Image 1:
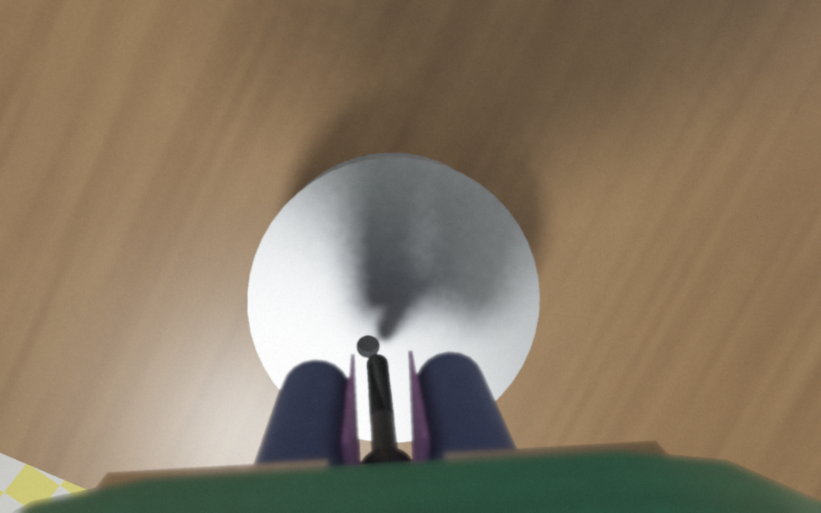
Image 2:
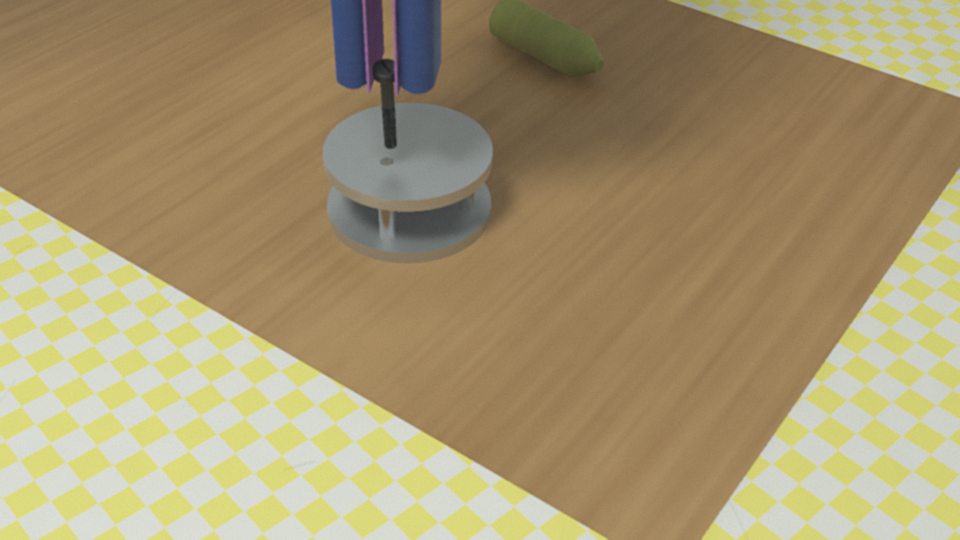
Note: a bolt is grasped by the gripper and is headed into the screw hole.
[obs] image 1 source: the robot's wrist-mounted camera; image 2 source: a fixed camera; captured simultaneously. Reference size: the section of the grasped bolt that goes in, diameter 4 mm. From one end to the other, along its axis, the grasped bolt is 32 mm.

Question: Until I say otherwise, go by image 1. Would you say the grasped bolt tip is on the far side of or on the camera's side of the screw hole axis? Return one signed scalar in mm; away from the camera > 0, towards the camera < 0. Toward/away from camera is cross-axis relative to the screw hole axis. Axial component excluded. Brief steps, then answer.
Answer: Image 1: tip at (377, 363), screw hole at (367, 346)
Image 2: tip at (390, 144), screw hole at (386, 161)
Let g be the gap along the axis, d the offset away from image 1's camera, and s the offset to the right in image 1
s ≈ 1.6 mm
In image 1 it looks 2.8 mm out along the axis: 0.29 g + 0.96 d - 0.02 s = 2.8
In image 2 it looks 5.0 mm out along the axis: 0.82 g - 0.56 d - 0.14 s = 5.0
Solving: g = 7.0 mm, d = 0.9 mm
So: 0.9
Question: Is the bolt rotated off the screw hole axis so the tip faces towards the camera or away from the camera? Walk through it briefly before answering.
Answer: If it were straight, the bolt would be seen about 18° from end-on
It's seen about 30° from end-on
Its back end leans 30 - 18 = 12° away from the camera, so its tip points towards the camera
So: towards
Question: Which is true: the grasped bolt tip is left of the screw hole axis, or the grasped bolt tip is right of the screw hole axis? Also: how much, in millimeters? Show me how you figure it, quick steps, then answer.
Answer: Tip at (377, 363), screw hole at (367, 346)
Gap along the axis ≈ 7.0 mm
Pushed straight in, it lands at (376, 351)
Its miss has a component of 9.0 px right
Scale that way ≈ 5.51 px/mm
Offset = 9.0 / 5.51 = 1.6 mm
So: 1.6 mm right
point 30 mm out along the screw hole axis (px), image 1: (367, 407)
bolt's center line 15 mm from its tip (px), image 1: (381, 412)
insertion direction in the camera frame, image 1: [-0.05, -0.16, 0.99]
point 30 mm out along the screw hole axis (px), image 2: (383, 76)
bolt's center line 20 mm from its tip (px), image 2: (387, 97)
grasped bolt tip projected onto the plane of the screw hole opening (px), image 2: (391, 163)
